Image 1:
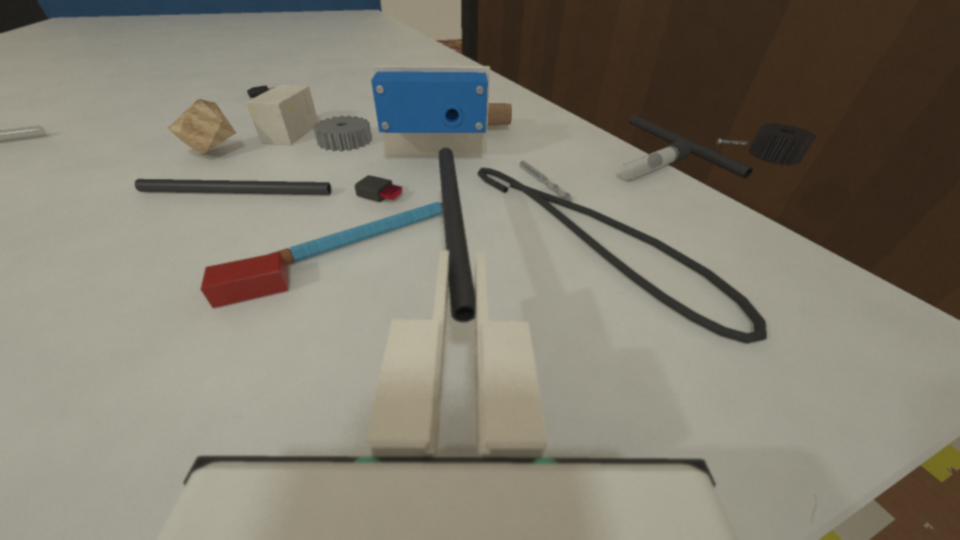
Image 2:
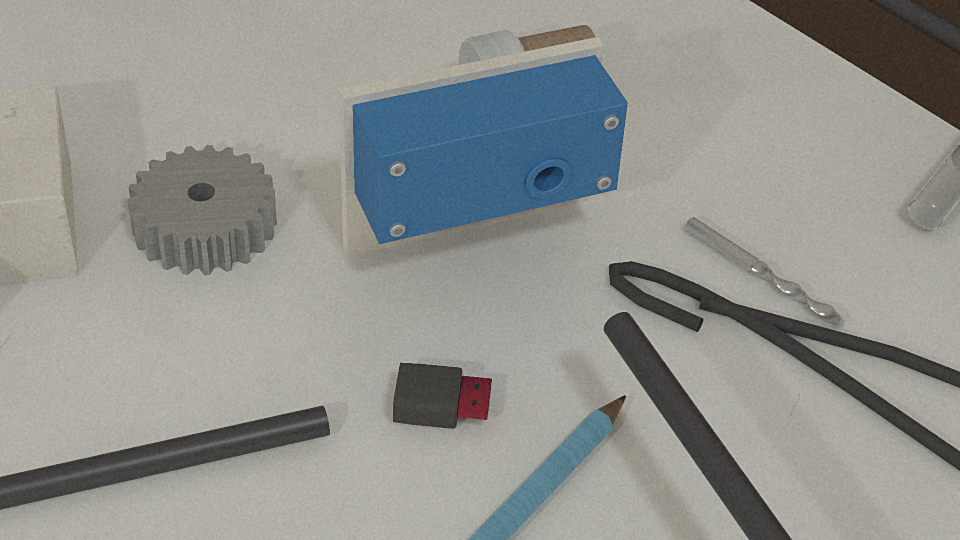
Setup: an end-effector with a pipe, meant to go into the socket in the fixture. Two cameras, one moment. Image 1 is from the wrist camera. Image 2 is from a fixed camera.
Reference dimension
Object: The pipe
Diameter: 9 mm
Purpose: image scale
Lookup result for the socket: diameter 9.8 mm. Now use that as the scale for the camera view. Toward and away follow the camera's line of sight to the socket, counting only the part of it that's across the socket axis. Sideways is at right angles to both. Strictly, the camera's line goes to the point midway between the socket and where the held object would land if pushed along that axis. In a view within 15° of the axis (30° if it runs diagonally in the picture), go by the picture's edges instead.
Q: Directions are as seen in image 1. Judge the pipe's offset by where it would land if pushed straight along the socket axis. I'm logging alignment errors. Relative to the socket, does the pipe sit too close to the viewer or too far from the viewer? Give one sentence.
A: It sits too far from the viewer.

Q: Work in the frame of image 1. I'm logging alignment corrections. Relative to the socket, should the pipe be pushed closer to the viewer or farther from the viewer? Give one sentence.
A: It should be pushed closer to the viewer.

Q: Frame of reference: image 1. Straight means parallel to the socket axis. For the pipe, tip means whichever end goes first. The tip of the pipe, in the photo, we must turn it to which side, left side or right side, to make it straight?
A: right

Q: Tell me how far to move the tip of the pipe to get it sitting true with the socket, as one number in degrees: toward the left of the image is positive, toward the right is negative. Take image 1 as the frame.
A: -4°

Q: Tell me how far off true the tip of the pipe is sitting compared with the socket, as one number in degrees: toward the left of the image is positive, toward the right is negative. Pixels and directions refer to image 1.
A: 4°

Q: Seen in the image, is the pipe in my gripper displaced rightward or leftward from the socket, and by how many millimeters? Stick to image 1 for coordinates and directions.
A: Leftward, 3.0 mm

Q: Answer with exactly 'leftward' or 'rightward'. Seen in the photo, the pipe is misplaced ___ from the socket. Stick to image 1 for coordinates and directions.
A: leftward
